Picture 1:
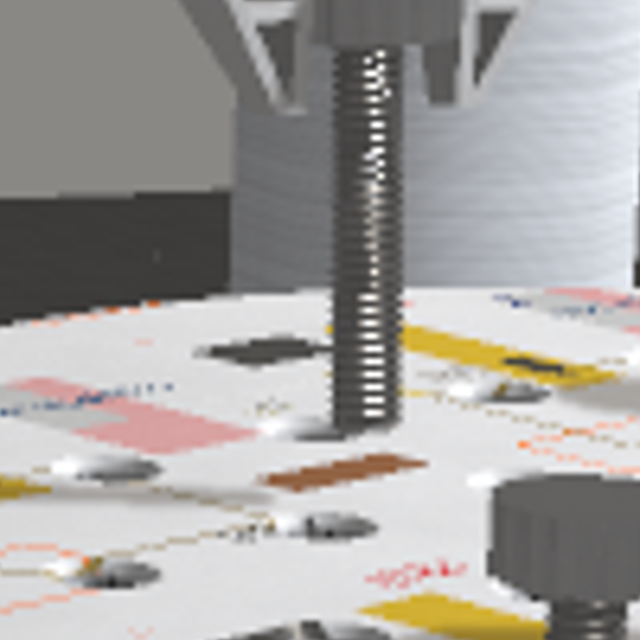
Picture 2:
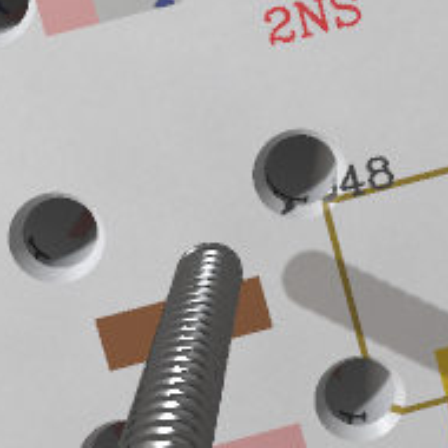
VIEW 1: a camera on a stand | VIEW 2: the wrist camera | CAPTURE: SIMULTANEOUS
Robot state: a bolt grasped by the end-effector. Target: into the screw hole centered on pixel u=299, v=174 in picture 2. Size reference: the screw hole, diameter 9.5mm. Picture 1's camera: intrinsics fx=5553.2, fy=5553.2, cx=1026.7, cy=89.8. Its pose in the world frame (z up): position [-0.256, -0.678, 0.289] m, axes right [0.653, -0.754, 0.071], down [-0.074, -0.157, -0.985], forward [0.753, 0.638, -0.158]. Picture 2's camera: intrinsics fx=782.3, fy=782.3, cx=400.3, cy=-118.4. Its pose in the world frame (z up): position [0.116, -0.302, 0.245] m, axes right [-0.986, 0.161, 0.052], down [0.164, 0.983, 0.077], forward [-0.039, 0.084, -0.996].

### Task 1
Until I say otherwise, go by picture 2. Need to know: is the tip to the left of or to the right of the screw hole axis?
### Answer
left

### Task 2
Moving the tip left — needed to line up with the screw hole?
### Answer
no

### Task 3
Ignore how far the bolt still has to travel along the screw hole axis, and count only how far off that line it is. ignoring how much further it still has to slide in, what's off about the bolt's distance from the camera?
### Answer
it's too far

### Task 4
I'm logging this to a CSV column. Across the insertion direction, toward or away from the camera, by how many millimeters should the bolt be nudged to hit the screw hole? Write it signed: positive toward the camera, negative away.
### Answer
10.1

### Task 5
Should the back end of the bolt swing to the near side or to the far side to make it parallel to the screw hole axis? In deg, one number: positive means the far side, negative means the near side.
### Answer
0

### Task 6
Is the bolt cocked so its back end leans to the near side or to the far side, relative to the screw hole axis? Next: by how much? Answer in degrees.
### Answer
0 degrees
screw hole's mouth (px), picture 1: x=321, y=526
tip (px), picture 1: x=365, y=425
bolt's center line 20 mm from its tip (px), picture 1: x=366, y=241
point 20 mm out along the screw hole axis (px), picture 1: x=331, y=339
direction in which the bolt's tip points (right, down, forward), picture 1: [-0.03, 0.98, 0.17]
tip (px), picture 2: x=210, y=272
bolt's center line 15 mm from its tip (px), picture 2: x=187, y=361
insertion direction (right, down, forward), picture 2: [-0.05, -0.08, 1.00]
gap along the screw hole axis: 0.0083 m
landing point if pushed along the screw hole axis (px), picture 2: x=222, y=235
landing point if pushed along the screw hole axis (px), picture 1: x=361, y=500

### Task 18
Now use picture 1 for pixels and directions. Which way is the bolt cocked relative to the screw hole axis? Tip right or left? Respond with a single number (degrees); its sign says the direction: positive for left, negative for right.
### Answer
-3

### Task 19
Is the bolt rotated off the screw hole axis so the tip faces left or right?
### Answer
right
